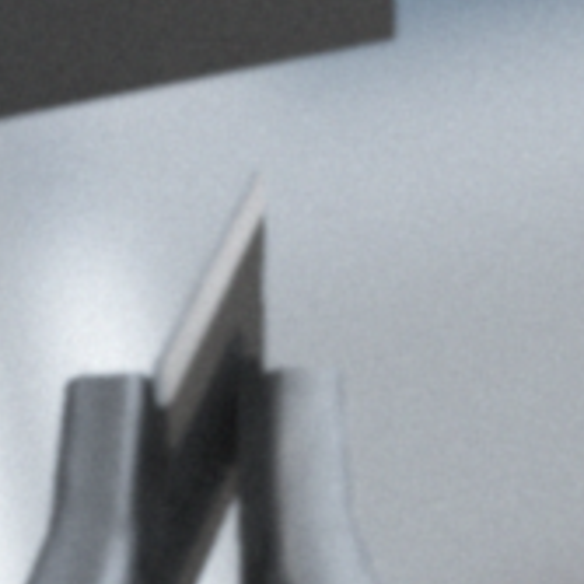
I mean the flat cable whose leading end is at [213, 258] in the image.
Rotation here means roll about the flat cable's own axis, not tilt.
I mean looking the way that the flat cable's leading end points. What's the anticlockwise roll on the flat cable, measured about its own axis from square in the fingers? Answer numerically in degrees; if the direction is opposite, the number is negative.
17
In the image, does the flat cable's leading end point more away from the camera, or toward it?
toward
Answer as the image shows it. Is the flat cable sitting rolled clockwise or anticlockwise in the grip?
clockwise
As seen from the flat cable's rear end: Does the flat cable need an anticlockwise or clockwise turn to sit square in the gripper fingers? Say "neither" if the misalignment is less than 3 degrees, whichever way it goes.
clockwise
